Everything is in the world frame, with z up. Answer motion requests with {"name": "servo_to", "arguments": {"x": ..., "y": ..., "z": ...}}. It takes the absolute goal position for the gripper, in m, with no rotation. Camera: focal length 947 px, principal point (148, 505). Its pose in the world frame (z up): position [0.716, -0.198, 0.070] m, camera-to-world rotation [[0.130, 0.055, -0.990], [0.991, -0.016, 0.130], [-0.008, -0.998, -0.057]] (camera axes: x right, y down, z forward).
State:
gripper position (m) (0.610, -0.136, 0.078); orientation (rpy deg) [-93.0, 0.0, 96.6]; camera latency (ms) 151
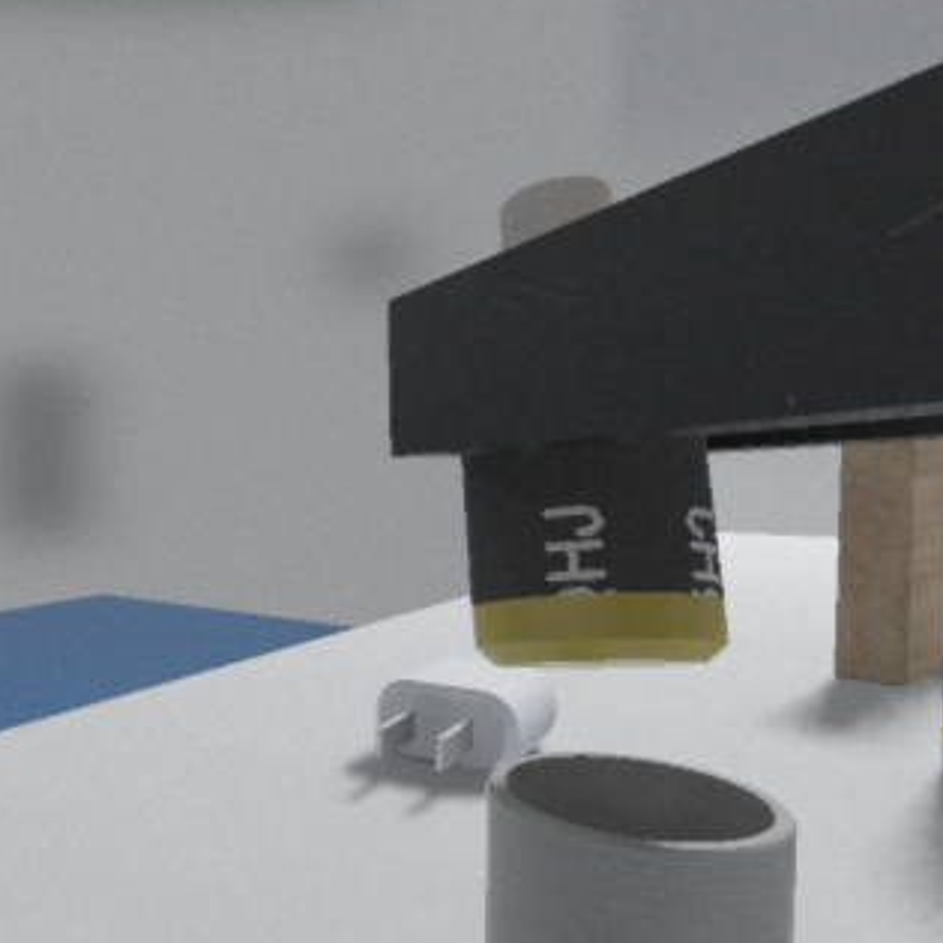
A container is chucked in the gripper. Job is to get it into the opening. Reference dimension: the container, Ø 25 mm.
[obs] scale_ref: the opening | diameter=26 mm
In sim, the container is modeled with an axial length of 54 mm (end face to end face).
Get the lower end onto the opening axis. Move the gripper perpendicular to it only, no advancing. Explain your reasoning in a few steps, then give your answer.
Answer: Now at (0.610, -0.136, 0.078)
Move by (0.001, 0.004, 0.000)
x: 0.610 + 0.001 = 0.611
y: -0.136 + 0.004 = -0.132
z: 0.078 + 0.000 = 0.078
Answer: {"name": "servo_to", "arguments": {"x": 0.611, "y": -0.132, "z": 0.078}}
